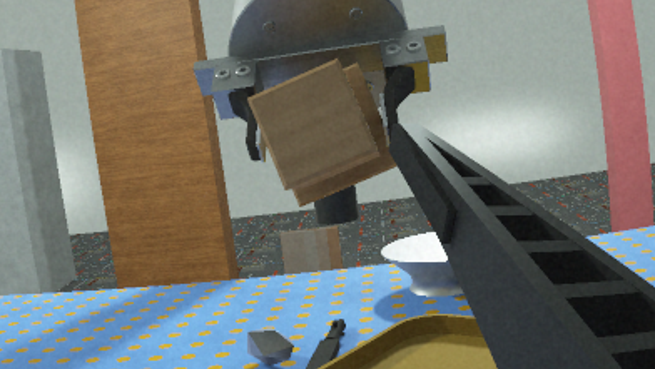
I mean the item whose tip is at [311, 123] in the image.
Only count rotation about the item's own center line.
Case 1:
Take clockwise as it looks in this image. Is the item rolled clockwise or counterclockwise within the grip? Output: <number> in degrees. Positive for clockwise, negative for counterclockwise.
-16
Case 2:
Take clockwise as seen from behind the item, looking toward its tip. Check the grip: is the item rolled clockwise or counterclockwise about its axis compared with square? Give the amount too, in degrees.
clockwise, 16 degrees
